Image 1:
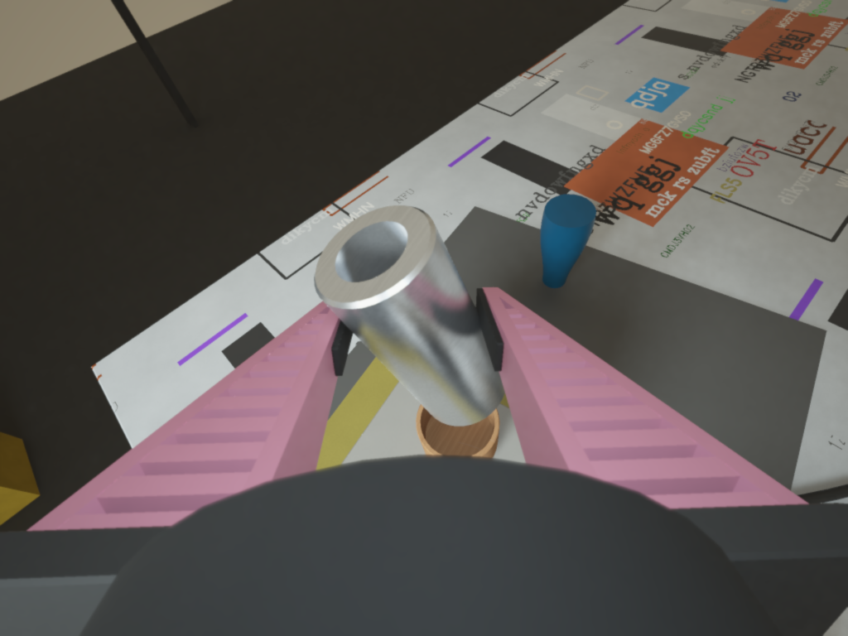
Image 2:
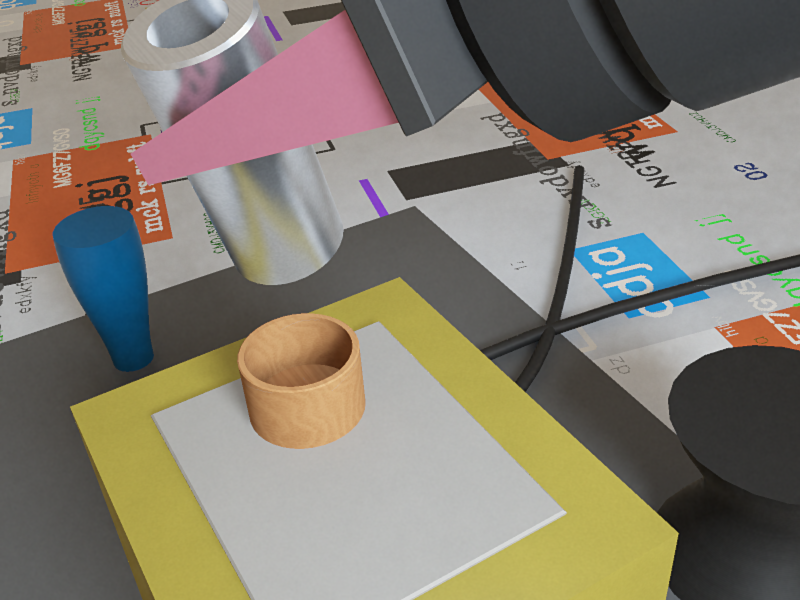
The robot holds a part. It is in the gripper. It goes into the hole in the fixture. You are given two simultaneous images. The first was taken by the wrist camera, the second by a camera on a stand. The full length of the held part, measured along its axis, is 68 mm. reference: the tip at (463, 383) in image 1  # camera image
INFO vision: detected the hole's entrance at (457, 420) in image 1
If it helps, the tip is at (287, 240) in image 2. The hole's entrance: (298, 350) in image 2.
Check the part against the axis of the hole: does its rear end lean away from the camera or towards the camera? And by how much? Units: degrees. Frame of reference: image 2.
Towards, 11 deg
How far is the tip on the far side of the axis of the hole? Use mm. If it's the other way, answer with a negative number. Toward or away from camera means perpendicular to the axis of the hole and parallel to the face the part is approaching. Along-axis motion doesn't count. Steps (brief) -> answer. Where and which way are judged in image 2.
Image 2: tip at (287, 240), hole at (298, 350)
Image 1: tip at (463, 383), hole at (457, 420)
Let g be the gap along the axis, d the offset away from image 2's camera, and s the offset to the right in image 2
s ≈ 1.8 mm
In image 2 it looks 29.5 mm out along the axis: 0.78 g + 0.63 d = 29.5
In image 1 it looks 3.9 mm across the axis (right is positive): 0.85 d + 0.53 s = 3.9
Solving: g = 35.0 mm, d = 3.5 mm
So: 3.5
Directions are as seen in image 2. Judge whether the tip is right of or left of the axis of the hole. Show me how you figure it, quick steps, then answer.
Tip at (287, 240), hole at (298, 350)
Gap along the axis ≈ 35.1 mm
Pushed straight in, it lands at (303, 341)
Its miss has a component of 6.3 px right
Scale that way ≈ 3.46 px/mm
Offset = 6.3 / 3.46 = 1.8 mm
So: Right
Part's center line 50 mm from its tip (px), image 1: (404, 298)
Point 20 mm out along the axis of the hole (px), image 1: (454, 402)
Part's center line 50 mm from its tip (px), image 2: (219, 91)
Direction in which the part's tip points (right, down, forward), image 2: [0.22, 0.64, 0.74]
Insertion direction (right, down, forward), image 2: [0.06, 0.80, 0.59]
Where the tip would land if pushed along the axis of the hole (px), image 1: (466, 418)
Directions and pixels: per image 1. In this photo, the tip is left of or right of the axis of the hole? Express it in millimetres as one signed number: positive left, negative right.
-3.9
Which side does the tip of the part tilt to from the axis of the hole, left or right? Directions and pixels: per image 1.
Right
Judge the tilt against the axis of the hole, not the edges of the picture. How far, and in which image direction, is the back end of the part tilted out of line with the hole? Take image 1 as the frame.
15° to the left
